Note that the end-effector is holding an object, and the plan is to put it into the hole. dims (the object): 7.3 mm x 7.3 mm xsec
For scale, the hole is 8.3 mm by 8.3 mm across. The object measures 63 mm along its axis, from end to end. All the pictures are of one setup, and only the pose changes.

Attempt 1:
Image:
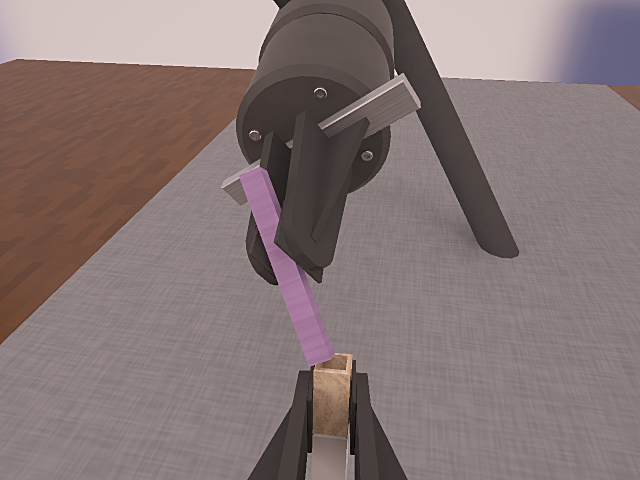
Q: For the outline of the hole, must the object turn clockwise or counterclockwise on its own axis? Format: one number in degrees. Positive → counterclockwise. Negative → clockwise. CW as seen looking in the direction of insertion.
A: 1

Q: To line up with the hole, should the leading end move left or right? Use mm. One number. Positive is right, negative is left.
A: 4

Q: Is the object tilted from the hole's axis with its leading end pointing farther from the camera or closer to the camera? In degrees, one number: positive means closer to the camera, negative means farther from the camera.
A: 21

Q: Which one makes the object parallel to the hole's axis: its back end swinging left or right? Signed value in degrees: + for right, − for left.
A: 23

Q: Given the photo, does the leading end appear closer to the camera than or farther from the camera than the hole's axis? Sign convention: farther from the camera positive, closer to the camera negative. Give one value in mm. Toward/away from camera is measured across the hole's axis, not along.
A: -4
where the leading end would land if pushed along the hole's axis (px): (322, 367)

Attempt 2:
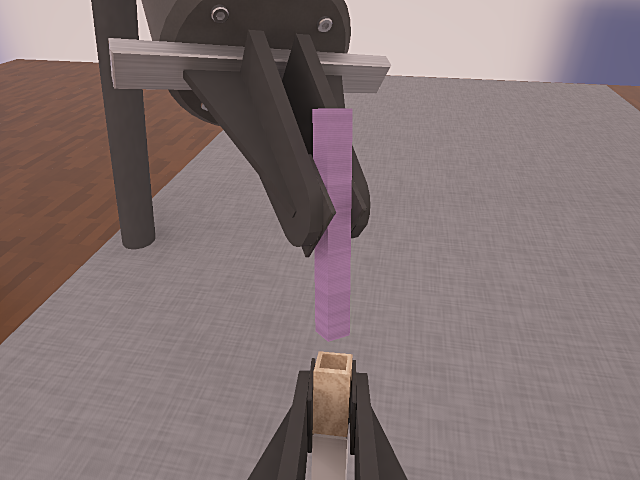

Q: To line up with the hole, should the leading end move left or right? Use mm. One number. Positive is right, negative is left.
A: 1

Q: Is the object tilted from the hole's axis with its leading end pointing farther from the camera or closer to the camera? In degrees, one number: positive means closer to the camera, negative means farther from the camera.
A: 0

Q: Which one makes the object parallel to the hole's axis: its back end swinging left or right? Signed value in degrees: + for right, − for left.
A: 2

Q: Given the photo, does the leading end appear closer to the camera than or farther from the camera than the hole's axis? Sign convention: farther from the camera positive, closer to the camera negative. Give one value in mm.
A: -7
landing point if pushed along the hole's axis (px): (330, 374)

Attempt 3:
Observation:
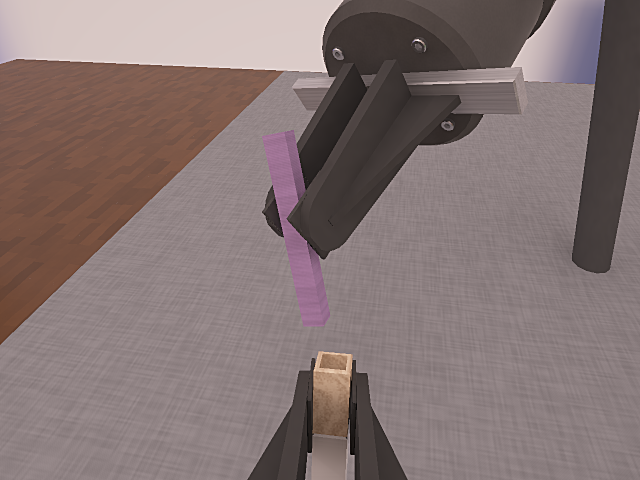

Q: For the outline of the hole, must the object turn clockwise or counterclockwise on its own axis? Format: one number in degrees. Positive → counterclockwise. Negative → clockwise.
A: 11

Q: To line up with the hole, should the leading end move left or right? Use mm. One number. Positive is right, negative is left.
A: 6

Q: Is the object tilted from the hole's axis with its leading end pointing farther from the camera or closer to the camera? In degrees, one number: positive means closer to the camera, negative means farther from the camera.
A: 1

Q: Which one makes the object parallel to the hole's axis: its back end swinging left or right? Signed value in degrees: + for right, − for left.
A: 12

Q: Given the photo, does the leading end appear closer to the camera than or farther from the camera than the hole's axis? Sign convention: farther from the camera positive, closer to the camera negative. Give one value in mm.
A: 11
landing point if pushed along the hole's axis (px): (316, 343)

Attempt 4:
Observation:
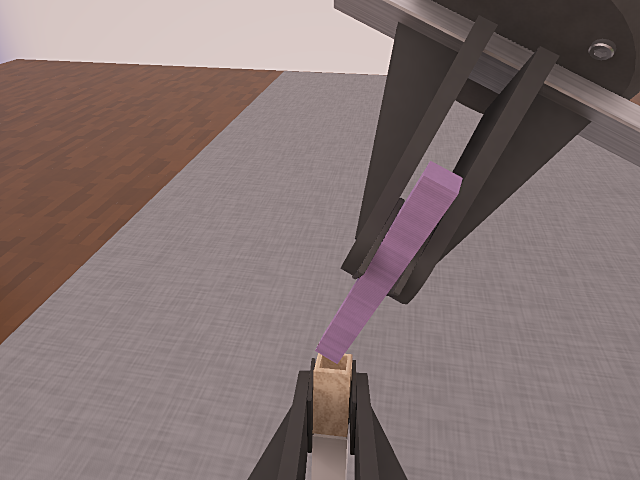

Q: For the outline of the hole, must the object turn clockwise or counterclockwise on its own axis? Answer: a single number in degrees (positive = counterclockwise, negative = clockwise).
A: 11

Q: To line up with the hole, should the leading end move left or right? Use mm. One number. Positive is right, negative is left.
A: 1

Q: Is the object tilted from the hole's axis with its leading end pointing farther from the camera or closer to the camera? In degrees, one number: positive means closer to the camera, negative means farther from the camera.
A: -25

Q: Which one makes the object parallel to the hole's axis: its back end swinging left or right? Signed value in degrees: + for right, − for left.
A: -20

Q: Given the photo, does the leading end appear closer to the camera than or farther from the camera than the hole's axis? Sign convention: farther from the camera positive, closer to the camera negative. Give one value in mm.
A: -10
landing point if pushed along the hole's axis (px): (329, 380)

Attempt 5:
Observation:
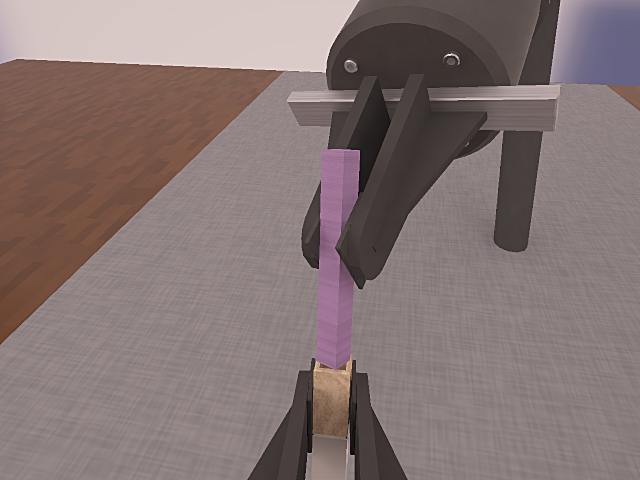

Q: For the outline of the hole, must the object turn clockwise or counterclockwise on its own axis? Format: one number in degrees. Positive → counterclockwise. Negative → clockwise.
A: 32

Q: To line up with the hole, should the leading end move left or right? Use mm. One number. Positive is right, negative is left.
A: 0

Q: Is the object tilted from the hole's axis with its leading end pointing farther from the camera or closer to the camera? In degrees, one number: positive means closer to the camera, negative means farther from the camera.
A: 2

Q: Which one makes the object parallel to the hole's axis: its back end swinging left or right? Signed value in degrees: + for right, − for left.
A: 0

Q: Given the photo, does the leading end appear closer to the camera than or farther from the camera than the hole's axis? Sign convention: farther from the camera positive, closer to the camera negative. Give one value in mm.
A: -5
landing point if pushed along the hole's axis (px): (332, 371)

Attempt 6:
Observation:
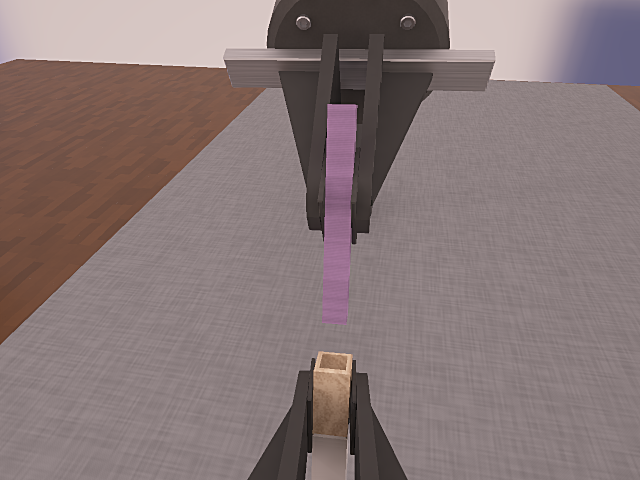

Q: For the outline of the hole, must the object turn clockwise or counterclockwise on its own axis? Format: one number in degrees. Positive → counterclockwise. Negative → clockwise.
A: 0

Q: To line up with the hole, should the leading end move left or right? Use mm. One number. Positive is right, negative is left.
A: 0

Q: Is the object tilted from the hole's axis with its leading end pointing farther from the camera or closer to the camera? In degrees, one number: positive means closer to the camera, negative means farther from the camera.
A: 0

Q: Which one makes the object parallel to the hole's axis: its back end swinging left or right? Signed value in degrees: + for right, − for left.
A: 0

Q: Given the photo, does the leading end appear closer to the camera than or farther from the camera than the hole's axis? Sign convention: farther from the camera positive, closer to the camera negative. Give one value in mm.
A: 0
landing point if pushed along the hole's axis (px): (333, 361)

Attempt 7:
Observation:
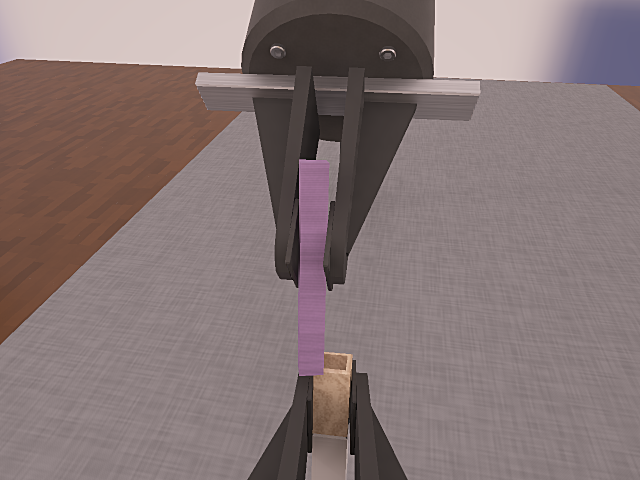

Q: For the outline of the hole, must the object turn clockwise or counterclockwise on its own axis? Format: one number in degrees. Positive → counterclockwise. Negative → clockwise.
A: -14

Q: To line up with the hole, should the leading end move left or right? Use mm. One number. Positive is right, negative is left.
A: 7

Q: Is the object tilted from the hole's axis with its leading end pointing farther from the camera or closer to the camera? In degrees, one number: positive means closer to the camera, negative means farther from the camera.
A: 0

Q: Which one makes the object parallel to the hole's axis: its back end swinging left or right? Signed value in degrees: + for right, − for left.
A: 0

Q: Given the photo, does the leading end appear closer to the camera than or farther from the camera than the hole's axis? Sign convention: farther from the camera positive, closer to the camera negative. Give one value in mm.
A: -5
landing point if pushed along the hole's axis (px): (310, 370)

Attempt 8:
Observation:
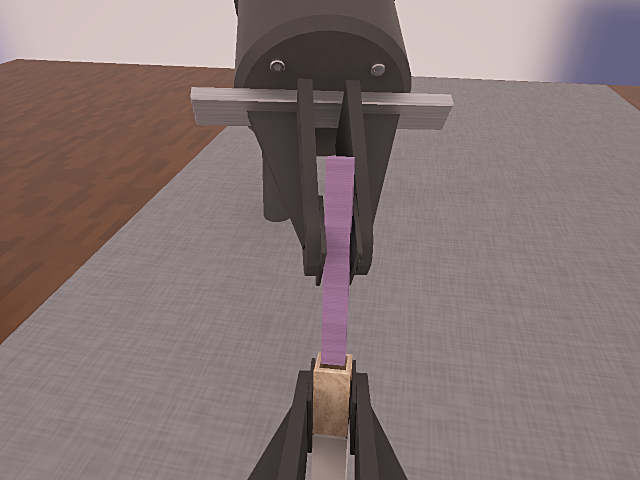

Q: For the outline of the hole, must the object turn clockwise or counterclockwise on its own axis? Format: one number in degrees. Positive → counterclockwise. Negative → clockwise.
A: 0

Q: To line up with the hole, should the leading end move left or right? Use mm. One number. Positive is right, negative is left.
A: 0

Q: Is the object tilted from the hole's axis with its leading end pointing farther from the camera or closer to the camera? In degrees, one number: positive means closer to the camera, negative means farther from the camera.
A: 0

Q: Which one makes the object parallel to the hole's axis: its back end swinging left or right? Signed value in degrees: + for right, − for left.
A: 0

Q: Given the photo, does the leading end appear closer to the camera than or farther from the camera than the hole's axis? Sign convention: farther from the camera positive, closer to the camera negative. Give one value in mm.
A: 0
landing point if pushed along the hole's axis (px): (333, 361)
